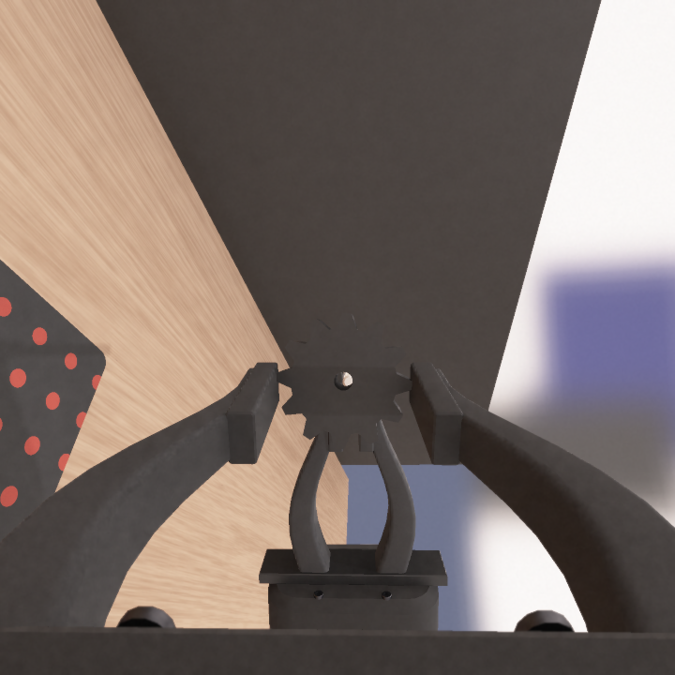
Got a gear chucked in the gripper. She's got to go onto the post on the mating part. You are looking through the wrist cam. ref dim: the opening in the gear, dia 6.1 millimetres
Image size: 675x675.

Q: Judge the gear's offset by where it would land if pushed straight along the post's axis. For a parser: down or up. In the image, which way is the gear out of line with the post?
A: up

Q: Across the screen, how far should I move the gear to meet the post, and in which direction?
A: 0.9 mm to the right
